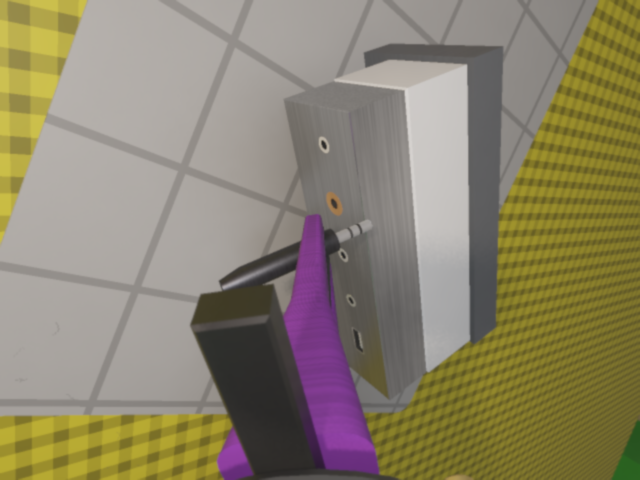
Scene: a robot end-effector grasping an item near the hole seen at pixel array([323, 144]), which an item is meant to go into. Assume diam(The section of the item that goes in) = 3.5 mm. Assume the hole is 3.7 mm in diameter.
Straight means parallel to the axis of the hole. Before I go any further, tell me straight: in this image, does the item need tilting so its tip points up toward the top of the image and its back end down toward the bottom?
Yes
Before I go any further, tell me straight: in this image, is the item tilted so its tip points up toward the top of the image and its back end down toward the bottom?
No
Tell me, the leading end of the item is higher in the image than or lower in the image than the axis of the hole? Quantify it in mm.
Lower, 31.5 mm
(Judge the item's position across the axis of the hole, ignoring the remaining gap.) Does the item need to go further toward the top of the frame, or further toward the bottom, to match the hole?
Further toward the top
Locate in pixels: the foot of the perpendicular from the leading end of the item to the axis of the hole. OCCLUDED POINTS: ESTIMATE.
(309, 150)
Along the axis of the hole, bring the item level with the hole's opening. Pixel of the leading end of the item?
(384, 216)
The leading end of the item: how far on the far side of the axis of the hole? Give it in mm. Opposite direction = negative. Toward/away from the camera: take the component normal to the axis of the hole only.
-15.9
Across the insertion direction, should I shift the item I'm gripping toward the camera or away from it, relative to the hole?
I should shift it away from the camera.
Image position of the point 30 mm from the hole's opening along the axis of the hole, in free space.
(253, 174)
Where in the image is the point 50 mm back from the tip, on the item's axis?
(230, 284)
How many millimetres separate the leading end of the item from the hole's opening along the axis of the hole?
6.4 mm
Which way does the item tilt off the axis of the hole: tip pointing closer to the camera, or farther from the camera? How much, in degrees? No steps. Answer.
Closer, 8°
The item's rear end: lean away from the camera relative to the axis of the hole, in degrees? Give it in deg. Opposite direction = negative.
+8
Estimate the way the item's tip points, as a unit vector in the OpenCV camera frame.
[0.87, -0.38, 0.31]
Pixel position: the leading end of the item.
(370, 223)
